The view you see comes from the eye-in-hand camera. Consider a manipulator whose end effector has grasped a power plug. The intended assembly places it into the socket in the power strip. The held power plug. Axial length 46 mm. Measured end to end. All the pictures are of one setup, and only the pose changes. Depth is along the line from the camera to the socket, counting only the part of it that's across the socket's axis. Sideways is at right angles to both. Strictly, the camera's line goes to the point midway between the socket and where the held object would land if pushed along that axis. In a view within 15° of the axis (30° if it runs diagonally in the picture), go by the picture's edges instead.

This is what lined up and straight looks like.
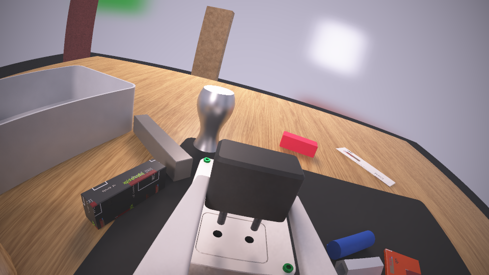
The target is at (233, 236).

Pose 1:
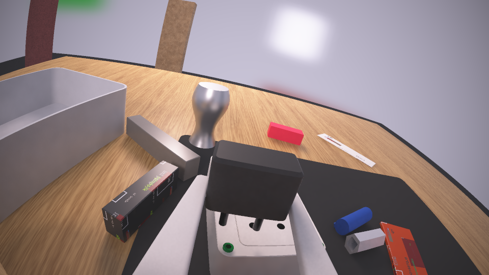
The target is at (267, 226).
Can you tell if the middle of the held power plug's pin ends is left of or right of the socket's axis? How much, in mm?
15.3 mm left
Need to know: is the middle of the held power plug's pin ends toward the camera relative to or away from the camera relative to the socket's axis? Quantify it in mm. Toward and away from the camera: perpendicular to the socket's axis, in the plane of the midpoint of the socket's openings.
17.8 mm toward
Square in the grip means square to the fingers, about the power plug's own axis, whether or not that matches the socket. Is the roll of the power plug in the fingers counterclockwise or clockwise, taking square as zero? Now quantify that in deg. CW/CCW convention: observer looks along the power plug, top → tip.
0°
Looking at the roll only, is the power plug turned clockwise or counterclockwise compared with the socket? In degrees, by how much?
10° clockwise

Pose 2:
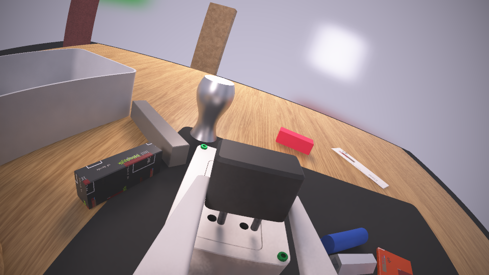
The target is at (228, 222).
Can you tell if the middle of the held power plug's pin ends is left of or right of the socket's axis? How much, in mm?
5.6 mm right
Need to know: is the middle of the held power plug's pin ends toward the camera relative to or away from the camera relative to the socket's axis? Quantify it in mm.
2.1 mm toward
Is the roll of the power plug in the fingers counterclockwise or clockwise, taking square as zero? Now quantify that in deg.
0°
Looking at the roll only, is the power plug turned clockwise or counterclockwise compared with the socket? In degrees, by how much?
0°

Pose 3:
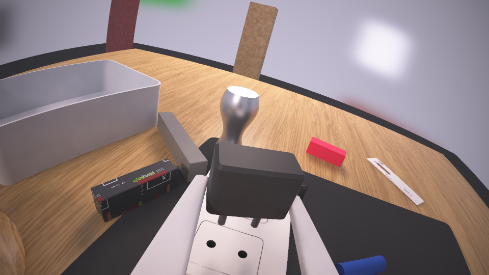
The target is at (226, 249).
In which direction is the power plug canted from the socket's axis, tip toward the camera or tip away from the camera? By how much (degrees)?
0°
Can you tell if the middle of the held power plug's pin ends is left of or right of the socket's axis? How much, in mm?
1.2 mm right
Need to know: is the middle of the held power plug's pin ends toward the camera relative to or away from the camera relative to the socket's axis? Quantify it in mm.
9.6 mm away
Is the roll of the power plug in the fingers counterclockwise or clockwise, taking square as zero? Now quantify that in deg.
8° counterclockwise
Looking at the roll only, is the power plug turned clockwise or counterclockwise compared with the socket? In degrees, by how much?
18° counterclockwise

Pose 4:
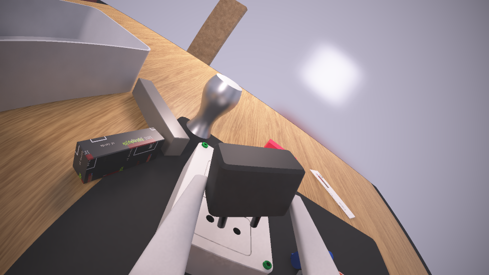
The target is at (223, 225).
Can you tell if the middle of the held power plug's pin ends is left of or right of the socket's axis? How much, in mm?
6.0 mm right
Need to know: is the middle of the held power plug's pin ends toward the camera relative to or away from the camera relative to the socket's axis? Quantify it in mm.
6.2 mm toward
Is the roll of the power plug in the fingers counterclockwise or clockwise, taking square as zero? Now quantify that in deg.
16° counterclockwise
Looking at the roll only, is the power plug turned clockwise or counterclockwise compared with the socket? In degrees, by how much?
15° counterclockwise

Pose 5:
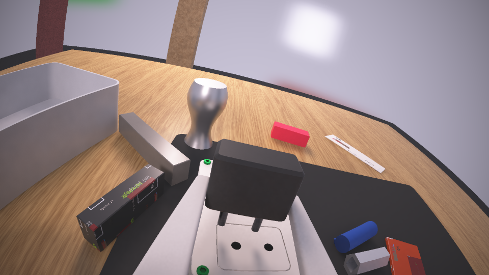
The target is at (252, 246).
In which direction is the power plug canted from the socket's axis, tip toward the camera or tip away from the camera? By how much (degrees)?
4° toward
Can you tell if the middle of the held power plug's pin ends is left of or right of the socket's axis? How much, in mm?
11.8 mm left
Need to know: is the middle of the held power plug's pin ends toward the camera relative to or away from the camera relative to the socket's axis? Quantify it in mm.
3.3 mm away
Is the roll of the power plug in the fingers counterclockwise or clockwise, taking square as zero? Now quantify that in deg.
0°
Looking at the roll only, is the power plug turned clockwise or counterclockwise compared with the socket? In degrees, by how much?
7° clockwise

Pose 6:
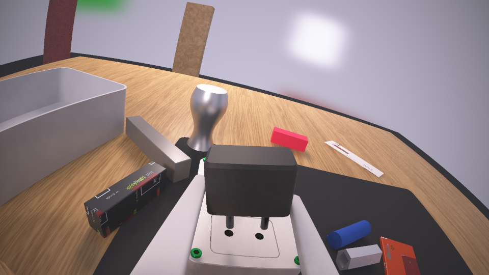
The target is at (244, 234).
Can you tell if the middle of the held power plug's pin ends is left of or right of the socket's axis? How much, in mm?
0.2 mm left
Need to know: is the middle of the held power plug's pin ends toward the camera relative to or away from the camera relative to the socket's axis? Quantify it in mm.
4.2 mm toward
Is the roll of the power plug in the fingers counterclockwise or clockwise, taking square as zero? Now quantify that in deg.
0°
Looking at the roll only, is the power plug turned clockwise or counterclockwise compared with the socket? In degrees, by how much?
5° clockwise

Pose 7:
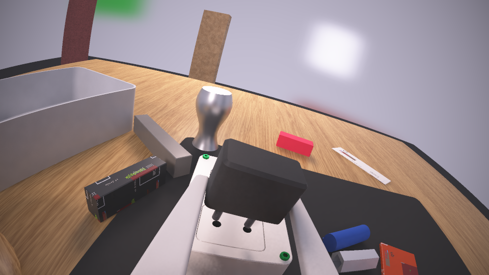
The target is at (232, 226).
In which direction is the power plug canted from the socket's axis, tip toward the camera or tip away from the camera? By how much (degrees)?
5° away
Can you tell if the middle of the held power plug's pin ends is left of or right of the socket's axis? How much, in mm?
1.2 mm left
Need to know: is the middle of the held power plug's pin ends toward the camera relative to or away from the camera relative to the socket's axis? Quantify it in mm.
6.1 mm toward
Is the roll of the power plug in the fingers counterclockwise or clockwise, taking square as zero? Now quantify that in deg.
3° counterclockwise
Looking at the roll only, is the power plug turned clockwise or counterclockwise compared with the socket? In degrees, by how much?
3° counterclockwise
